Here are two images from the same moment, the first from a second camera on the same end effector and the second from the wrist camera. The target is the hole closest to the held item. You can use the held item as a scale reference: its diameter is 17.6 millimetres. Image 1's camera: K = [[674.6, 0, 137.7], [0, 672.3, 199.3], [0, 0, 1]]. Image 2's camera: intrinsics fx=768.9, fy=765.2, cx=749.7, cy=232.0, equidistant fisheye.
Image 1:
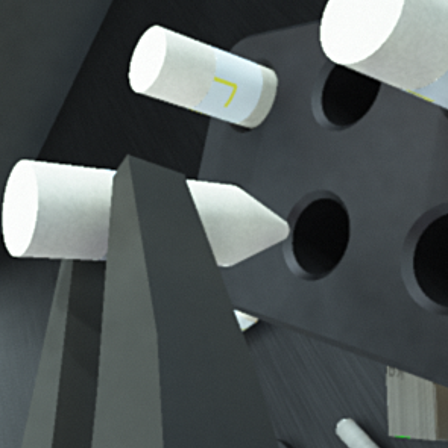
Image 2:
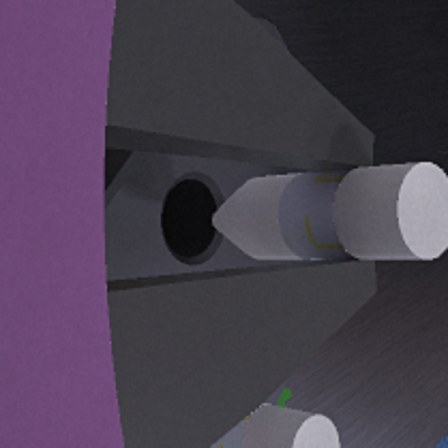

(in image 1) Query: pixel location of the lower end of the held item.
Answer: (282,230)

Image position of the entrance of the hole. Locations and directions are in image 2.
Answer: (194,218)

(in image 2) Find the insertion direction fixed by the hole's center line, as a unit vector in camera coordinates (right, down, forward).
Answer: [-0.99, -0.04, 0.14]

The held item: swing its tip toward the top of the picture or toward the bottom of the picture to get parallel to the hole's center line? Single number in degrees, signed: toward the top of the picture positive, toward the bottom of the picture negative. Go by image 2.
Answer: +3

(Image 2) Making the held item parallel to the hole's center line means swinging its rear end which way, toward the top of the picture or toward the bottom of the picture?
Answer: Down

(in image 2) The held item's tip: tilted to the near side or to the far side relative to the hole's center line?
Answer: Far side

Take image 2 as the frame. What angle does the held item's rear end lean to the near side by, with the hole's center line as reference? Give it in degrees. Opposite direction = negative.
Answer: +6

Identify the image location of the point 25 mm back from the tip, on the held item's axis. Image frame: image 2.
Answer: (288,216)

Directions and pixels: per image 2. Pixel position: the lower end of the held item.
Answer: (219,220)

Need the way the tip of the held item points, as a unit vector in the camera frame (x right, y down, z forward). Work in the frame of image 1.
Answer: [0.86, 0.09, 0.50]

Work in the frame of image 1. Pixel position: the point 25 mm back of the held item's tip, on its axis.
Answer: (192,222)

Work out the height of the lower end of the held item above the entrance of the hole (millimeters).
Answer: 11

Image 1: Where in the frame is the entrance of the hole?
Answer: (314,234)

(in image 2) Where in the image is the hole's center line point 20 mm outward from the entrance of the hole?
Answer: (250,221)

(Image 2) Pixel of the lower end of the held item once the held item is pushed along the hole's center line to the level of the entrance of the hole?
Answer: (191,218)

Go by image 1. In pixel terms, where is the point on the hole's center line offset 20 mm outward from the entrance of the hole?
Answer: (249,219)

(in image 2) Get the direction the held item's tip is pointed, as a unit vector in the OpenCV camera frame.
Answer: [-0.97, 0.02, 0.24]

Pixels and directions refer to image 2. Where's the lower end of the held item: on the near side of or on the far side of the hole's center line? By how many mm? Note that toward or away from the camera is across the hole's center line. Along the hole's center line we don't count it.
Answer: 1 mm to the near side

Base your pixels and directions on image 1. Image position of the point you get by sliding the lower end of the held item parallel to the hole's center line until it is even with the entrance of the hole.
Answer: (315,238)
